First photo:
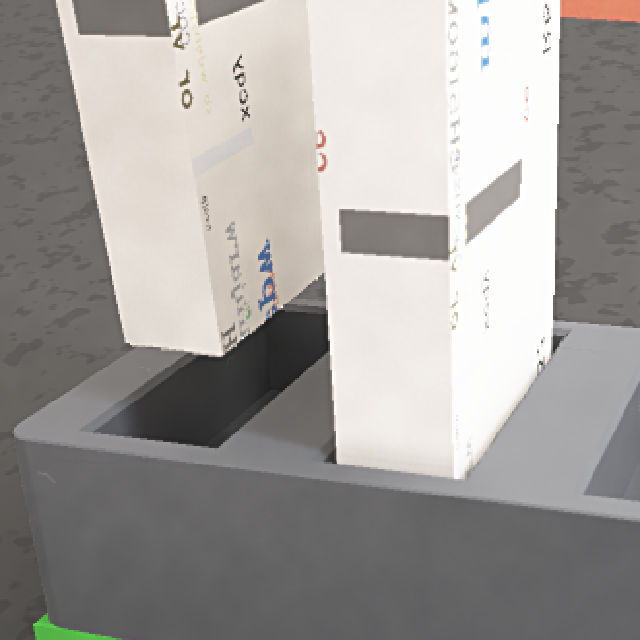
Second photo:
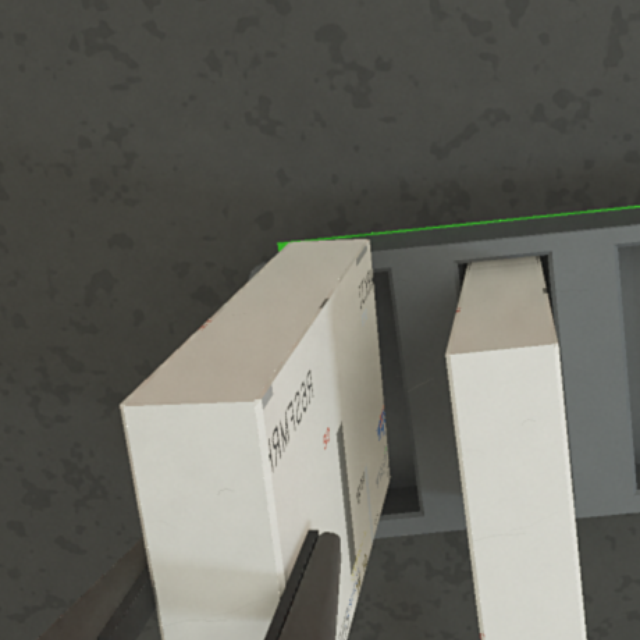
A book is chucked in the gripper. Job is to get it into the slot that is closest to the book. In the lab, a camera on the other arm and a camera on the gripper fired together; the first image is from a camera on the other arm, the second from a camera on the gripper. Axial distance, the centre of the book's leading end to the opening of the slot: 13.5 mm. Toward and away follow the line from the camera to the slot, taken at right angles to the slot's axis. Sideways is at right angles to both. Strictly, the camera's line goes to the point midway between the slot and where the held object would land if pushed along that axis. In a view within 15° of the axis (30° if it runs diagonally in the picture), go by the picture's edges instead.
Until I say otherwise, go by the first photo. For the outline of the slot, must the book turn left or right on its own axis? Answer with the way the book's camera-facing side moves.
right
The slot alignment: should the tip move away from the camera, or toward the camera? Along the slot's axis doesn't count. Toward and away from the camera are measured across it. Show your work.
The first photo: tip at (262, 285), slot at (241, 364)
The second photo: tip at (342, 363), slot at (360, 400)
Let g be the gap along the axis, d the offset away from the first photo's camera, and s the offset to the right in the first photo
s ≈ 6.5 mm
In the first photo it looks 18.0 mm out along the axis: 0.94 g + 0.35 d = 18.0
In the second photo it looks -10.1 mm across the axis (right is positive): -0.87 d + 0.49 s = -10.1
Solving: g = 13.5 mm, d = 15.3 mm
So: toward
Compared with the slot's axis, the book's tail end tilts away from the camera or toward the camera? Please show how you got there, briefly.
If it were straight, the book would be seen about 73° from end-on
It's seen about 69° from end-on
Its tail end leans 73 - 69 = 4° toward the camera, so its tip points away from the camera
So: toward
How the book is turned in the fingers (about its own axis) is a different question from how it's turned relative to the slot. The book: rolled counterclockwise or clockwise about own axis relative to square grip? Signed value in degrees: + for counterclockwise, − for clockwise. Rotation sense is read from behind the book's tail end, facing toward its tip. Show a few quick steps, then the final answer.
Across its tip, its midline runs from (222, 281) to (304, 289)
Square in the fingers, that would run from (224, 280) to (302, 291)
So it's rolled about 4° counterclockwise
So: 4
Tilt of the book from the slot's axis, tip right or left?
right
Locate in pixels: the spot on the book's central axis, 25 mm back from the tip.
(248, 180)
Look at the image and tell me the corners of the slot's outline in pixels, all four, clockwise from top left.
(87, 429), (262, 303), (366, 312), (214, 445)
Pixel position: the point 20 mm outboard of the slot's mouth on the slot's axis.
(233, 280)
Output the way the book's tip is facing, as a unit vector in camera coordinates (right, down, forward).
[0.06, 0.85, 0.53]
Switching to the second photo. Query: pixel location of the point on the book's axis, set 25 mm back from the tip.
(326, 394)
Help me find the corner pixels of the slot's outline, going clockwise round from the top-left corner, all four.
(297, 281), (387, 271), (420, 513), (335, 521)
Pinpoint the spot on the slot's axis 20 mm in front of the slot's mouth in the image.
(350, 420)
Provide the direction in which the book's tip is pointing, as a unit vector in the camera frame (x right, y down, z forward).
[-0.01, -0.30, 0.96]
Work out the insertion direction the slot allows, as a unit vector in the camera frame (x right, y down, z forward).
[-0.01, -0.22, 0.98]
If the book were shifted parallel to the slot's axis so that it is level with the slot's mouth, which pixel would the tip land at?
(349, 352)
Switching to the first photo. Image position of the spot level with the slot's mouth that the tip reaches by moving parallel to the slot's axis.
(267, 340)
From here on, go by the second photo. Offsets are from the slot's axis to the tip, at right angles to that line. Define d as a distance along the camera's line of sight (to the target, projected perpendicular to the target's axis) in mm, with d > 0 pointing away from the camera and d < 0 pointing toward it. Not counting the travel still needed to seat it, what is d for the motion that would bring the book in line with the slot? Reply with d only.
12.6
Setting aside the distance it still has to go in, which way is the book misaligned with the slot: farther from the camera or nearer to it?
Nearer
